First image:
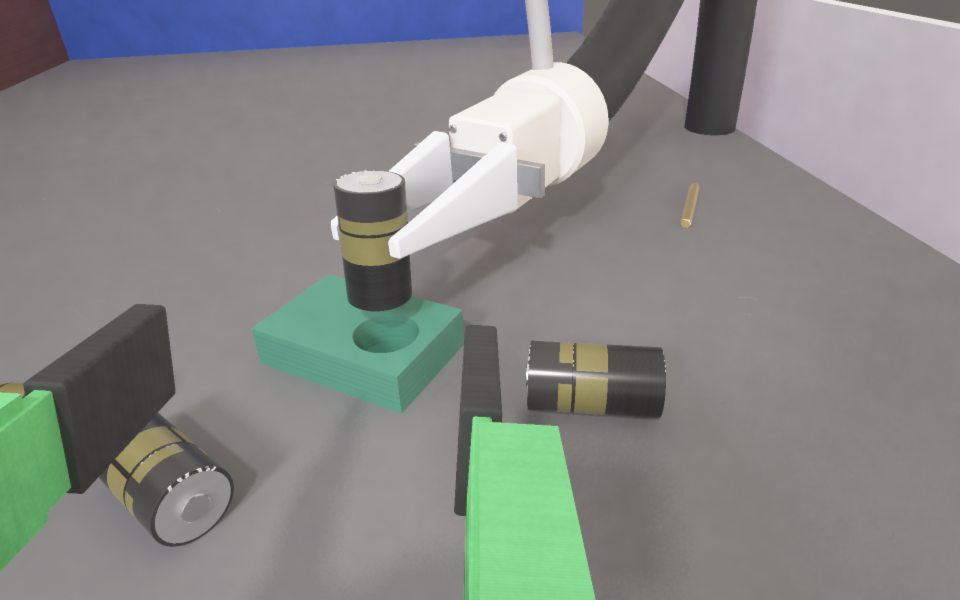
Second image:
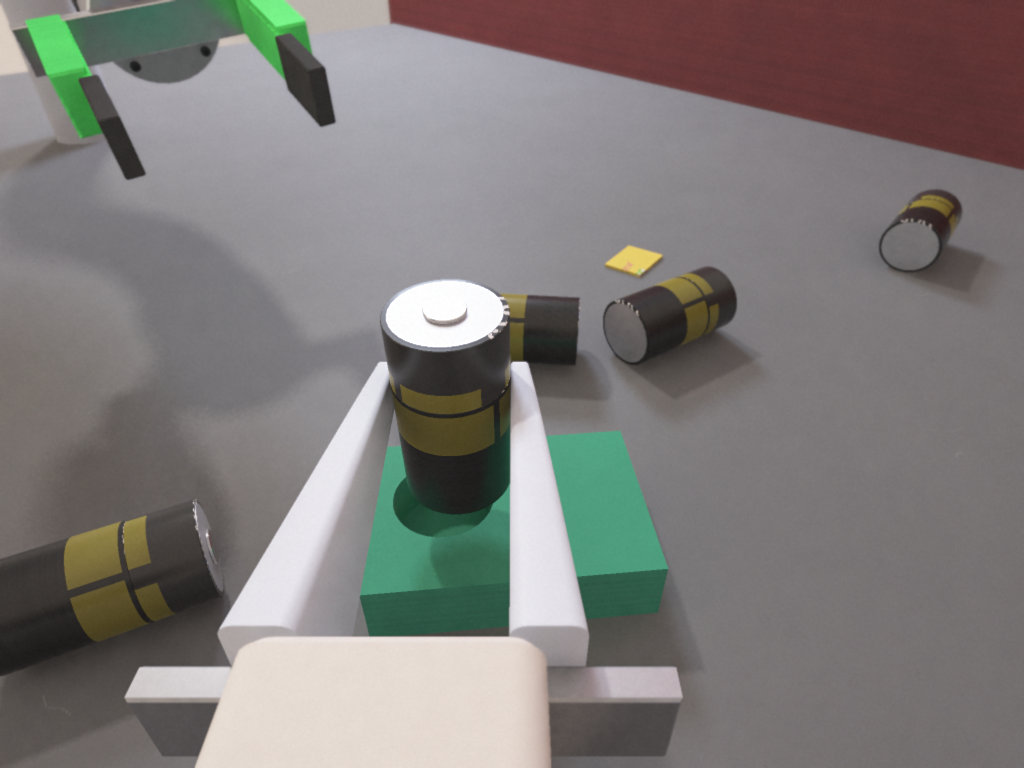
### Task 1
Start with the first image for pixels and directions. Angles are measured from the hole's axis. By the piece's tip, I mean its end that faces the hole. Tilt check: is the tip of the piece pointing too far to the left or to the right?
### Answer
left
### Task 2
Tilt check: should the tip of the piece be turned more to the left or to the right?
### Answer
right
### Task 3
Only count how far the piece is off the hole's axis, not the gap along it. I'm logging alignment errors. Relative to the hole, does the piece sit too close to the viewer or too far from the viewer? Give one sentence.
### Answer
It sits too far from the viewer.
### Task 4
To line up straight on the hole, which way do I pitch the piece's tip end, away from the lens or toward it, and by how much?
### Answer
Away from the lens, 2°
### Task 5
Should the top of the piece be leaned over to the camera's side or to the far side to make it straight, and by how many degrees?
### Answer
To the camera's side, 2 degrees.
